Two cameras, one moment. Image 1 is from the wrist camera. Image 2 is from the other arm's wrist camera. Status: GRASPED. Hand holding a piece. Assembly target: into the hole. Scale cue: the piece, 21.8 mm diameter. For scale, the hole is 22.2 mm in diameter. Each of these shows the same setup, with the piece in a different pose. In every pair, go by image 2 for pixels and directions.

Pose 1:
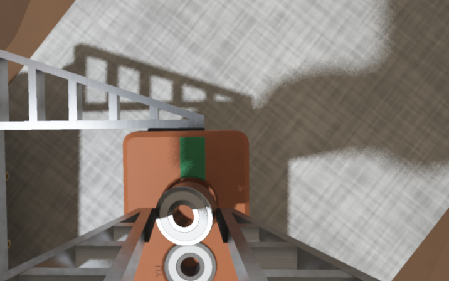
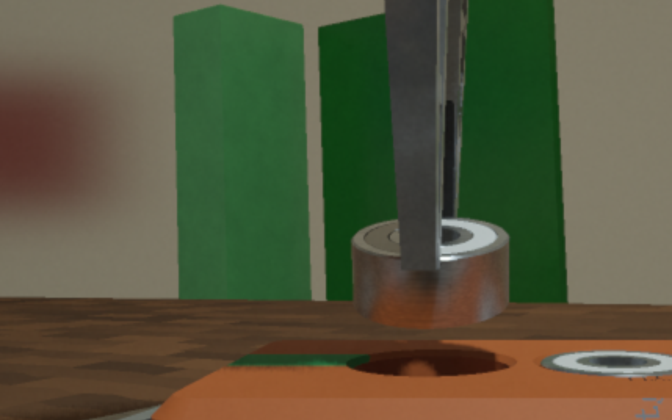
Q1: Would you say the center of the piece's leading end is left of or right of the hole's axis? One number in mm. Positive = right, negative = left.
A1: -0.1

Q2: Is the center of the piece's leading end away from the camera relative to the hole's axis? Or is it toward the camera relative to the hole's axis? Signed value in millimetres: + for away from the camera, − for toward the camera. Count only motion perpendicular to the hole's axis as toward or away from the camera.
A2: -0.1

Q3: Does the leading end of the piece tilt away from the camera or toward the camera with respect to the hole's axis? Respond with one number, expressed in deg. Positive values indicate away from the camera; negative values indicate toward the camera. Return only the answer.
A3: 15
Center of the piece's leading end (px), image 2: [431, 300]
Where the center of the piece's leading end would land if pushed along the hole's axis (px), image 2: [431, 361]

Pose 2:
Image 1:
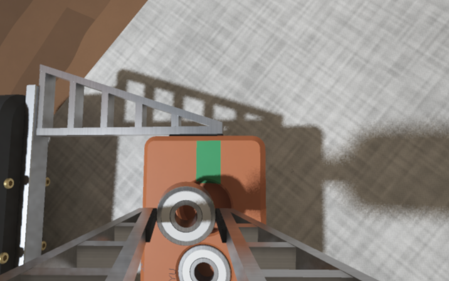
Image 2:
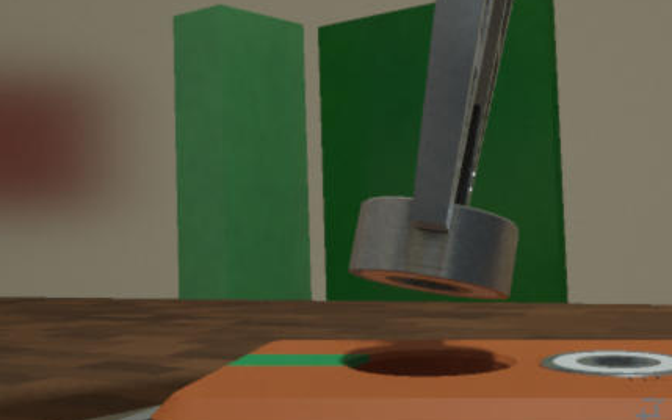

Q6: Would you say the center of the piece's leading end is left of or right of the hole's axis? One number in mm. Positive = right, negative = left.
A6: -0.4

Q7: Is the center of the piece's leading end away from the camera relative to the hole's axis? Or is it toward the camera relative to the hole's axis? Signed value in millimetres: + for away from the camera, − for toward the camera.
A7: -5.7

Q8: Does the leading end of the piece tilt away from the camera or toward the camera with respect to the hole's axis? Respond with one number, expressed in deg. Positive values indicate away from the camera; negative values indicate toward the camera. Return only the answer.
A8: -10
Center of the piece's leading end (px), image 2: [429, 284]
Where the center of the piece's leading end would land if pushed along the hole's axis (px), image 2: [428, 368]

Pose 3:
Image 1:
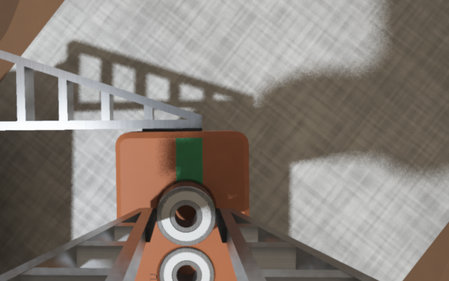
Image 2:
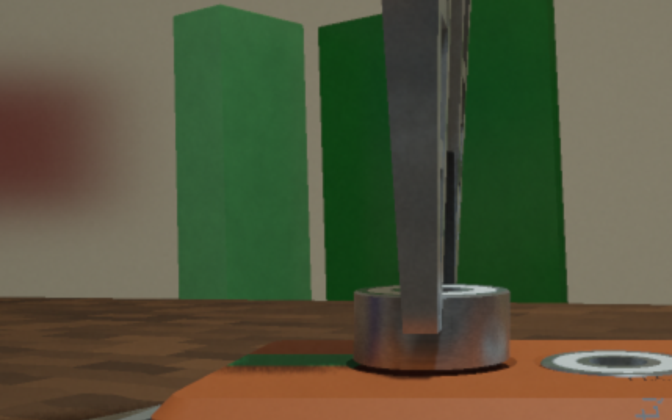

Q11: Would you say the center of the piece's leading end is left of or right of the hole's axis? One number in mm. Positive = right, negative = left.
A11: 0.0

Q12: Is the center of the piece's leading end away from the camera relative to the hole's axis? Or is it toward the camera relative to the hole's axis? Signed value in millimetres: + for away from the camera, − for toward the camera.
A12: 0.0

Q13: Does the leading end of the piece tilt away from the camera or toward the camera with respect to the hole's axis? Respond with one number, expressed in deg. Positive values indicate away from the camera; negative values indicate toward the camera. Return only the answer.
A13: 0
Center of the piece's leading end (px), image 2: [432, 357]
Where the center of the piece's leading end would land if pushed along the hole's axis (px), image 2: [432, 361]

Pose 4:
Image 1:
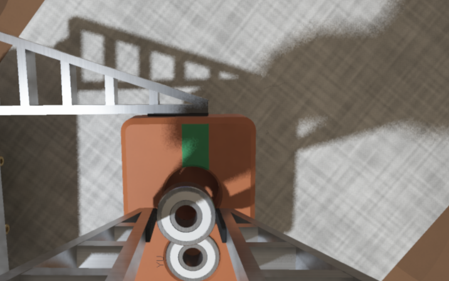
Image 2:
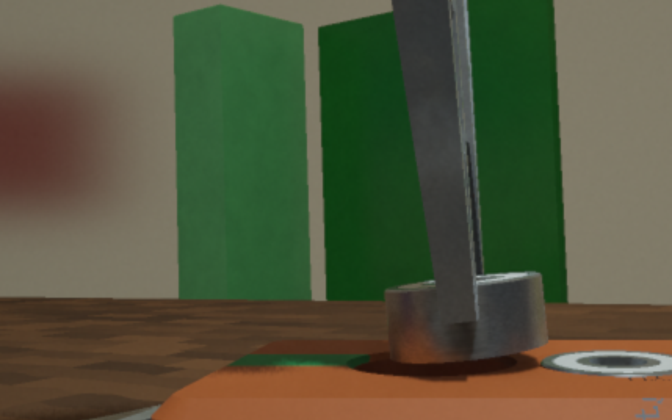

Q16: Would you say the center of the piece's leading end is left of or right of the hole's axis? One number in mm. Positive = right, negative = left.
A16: 5.2

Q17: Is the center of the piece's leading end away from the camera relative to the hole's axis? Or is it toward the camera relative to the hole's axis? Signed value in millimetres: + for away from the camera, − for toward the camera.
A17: -2.7

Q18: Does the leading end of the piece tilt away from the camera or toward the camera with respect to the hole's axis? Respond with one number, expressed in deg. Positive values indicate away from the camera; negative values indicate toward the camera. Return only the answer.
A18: -1
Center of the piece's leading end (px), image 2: [469, 349]
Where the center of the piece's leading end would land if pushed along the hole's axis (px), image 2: [469, 364]
